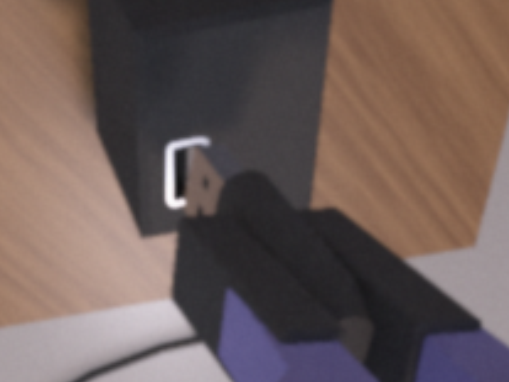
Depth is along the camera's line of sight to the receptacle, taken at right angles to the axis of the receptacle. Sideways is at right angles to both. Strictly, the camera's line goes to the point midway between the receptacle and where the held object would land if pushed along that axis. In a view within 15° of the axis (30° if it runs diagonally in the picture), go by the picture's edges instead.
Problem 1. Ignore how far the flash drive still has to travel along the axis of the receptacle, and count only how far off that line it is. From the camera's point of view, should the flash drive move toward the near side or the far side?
Toward the far side.

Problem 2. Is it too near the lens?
Yes

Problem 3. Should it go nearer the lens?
No

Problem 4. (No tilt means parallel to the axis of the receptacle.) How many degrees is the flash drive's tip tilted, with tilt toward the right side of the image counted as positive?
-5°

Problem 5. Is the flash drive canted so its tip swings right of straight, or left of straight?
Left

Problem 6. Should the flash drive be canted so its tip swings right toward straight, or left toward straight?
Right

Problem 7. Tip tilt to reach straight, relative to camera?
5° toward the camera.

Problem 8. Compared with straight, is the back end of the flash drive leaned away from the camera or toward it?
Toward the camera

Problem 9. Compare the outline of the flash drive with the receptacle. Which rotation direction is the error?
Clockwise
